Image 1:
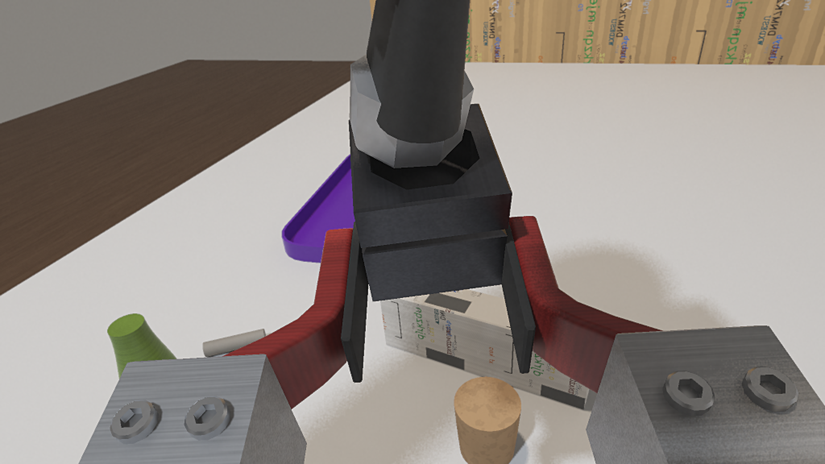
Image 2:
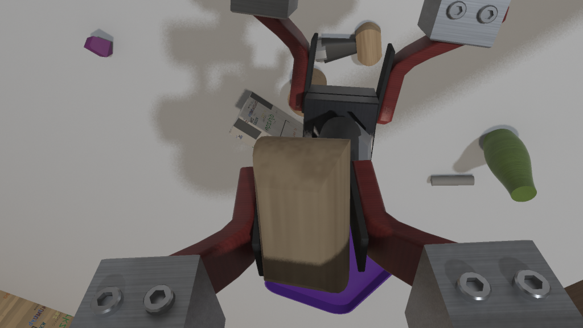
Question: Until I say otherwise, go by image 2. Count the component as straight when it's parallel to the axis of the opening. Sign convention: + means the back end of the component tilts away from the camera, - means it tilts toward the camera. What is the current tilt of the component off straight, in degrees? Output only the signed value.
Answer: -3

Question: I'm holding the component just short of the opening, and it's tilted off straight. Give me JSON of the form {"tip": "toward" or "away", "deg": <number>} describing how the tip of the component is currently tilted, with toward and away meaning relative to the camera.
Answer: {"tip": "away", "deg": 3}

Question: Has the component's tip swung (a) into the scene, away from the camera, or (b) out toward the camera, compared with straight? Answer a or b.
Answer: a

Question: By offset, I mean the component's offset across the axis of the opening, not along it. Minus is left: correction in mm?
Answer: -2 mm

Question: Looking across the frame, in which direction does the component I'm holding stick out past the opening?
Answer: To the right.

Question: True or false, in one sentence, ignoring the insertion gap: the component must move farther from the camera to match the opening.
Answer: False, it must not move farther from the camera.

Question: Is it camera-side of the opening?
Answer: No.

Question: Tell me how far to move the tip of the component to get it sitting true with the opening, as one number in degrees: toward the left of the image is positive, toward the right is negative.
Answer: 10°
